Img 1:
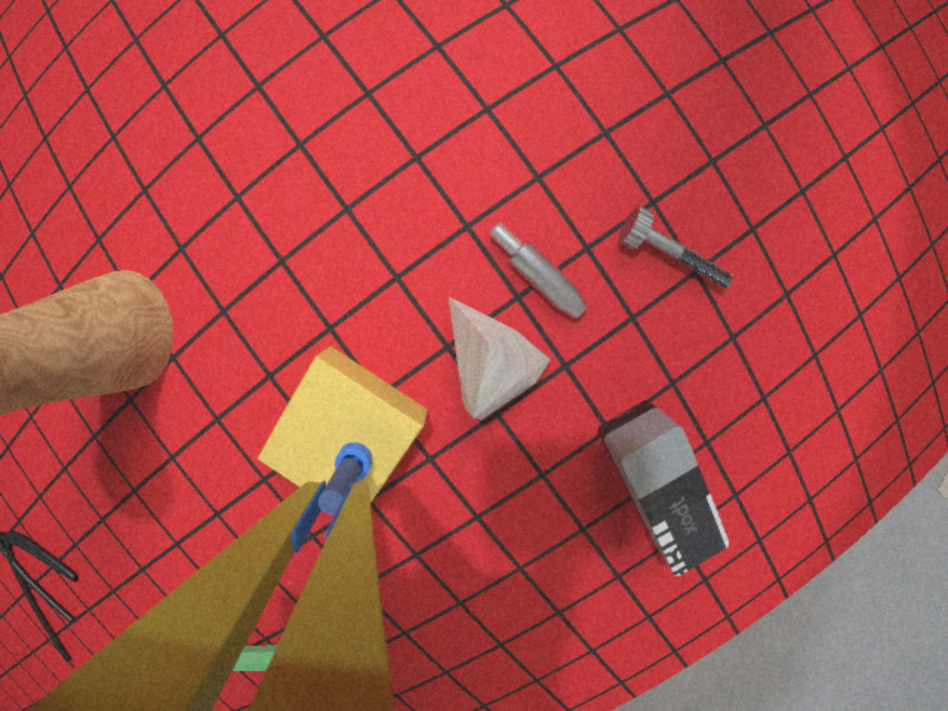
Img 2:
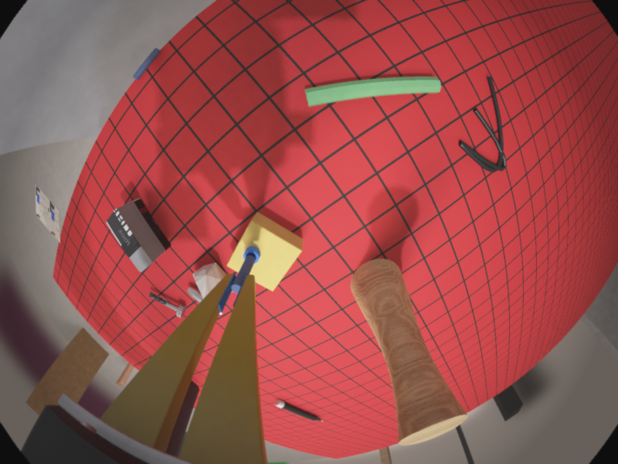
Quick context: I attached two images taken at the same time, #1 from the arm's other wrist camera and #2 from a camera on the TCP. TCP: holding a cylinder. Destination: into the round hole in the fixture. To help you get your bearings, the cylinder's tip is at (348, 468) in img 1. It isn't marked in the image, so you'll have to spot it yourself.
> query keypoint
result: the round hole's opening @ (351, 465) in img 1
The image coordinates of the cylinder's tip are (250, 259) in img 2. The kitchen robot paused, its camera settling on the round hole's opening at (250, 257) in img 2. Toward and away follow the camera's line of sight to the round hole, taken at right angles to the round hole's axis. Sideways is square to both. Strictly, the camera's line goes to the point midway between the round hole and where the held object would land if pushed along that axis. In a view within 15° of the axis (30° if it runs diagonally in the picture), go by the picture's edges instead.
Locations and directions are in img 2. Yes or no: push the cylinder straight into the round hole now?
No. Swing the cylinder's tail end 6° closer to the camera, pivoting on its leading end. Then slide it straight in.
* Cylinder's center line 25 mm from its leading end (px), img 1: (334, 496)
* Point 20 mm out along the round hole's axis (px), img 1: (337, 492)
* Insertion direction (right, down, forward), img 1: [-0.02, -0.18, 0.98]
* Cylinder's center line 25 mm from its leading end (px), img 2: (239, 284)
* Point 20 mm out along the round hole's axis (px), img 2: (243, 273)
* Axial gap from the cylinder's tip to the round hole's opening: 3.0 mm
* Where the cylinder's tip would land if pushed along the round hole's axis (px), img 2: (251, 257)
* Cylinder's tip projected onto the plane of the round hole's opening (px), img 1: (350, 465)
